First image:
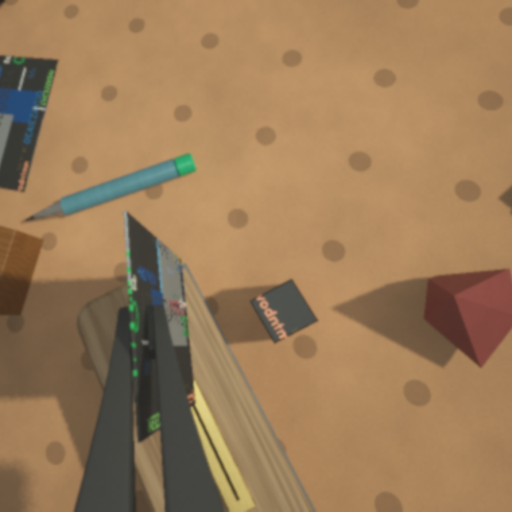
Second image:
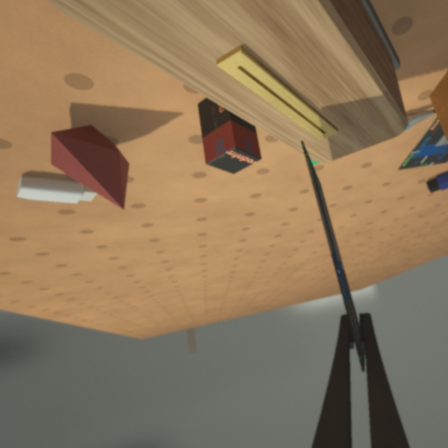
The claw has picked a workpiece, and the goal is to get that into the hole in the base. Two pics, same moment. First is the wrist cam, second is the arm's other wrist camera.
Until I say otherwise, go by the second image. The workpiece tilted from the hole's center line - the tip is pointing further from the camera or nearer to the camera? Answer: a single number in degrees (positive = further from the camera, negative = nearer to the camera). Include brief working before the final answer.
If it were straight, the workpiece would be seen about 66° from end-on
It's seen about 67° from end-on
Its rear end leans 67 - 66 = 1° further from the camera, so its tip points nearer to the camera
Final answer: -1
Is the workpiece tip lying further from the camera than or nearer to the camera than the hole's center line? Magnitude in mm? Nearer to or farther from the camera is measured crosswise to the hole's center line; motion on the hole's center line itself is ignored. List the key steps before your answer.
Tip at (312, 166), hole at (290, 106)
Gap along the axis ≈ 10.0 mm
Pushed straight in, it lands at (309, 147)
Its miss has a component of 42.3 px further from the camera
Scale that way ≈ 1.21 px/mm
Offset = 42.3 / 1.21 = 35.0 mm
Final answer: 35.0 mm further
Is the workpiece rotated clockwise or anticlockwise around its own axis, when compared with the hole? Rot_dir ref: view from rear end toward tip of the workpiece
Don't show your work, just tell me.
clockwise
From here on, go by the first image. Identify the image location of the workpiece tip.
(187, 328)
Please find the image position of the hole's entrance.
(202, 423)
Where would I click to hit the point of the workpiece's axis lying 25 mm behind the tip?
(176, 325)
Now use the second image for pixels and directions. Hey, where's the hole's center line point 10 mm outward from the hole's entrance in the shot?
(293, 129)
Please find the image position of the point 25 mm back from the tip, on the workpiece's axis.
(326, 215)
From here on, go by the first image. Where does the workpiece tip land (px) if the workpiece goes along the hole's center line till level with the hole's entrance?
(188, 328)
